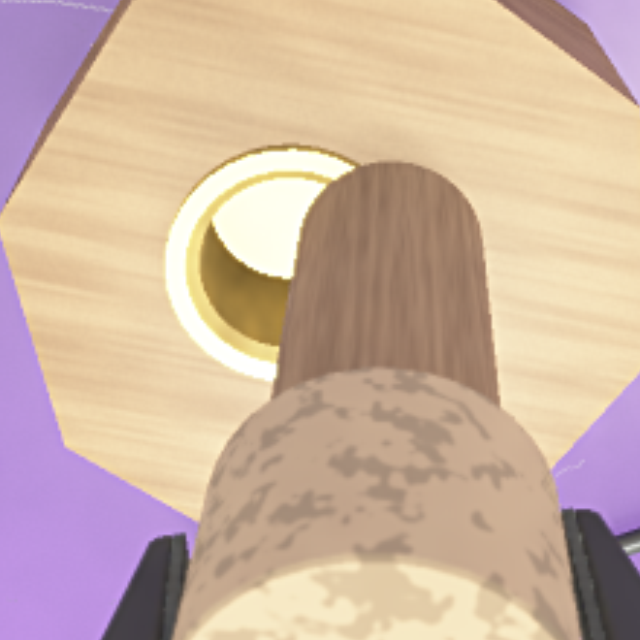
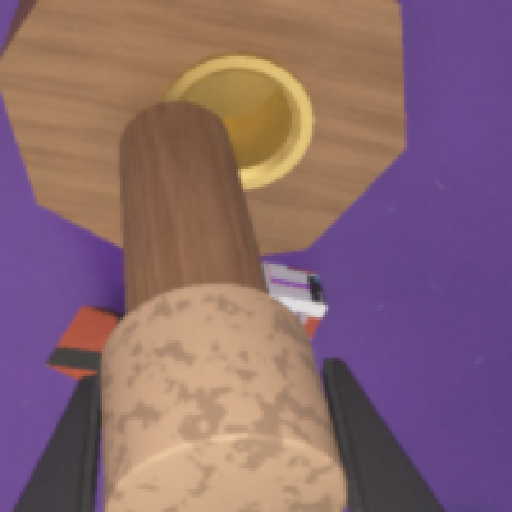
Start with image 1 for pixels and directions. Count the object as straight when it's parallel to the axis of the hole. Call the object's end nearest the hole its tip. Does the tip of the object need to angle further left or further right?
Further left
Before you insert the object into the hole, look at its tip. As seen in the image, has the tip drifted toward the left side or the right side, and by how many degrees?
The right side, 3 degrees
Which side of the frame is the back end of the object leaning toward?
Left
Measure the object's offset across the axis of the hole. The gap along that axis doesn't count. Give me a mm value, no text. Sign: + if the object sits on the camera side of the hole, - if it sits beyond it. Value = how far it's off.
4.0
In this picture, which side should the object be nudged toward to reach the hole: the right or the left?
It should be nudged toward the left.
